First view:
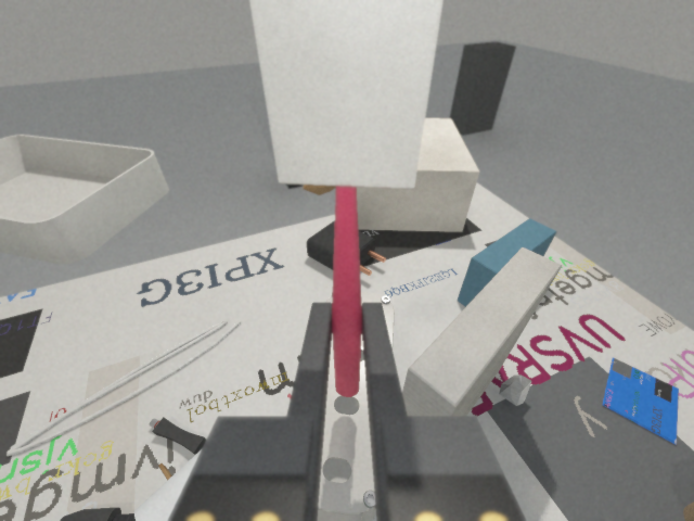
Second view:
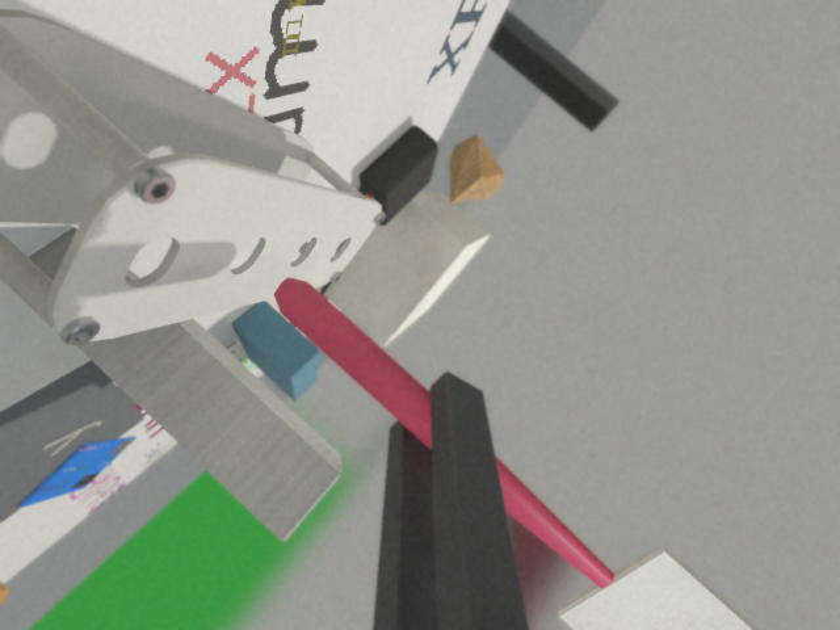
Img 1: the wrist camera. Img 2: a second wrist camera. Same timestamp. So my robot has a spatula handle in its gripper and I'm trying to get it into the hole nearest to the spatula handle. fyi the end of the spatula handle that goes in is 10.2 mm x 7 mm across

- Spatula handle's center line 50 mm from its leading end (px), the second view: (440, 429)
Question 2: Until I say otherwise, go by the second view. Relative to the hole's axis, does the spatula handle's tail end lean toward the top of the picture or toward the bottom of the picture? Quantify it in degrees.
0°
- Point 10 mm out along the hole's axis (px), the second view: (278, 283)
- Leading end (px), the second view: (282, 286)
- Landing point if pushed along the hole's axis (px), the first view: (347, 403)
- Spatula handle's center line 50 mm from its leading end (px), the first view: (346, 320)
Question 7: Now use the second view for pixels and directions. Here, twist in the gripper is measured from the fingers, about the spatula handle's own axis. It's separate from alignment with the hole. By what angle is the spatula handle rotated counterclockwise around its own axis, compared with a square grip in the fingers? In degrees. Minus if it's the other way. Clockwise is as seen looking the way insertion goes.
-5
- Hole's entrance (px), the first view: (346, 404)
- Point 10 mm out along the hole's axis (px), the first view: (346, 394)
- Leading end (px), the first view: (347, 392)
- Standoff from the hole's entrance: 11 mm
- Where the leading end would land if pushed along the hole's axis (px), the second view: (249, 257)
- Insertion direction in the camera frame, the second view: [-0.75, -0.66, 0.06]
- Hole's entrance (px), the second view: (248, 256)
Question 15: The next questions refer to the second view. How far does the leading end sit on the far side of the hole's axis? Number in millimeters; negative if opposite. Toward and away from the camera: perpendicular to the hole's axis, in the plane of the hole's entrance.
+1
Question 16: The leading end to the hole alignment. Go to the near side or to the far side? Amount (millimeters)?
Near side, 1 mm
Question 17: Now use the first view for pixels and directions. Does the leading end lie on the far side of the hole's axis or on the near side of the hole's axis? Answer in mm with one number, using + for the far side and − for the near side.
+1
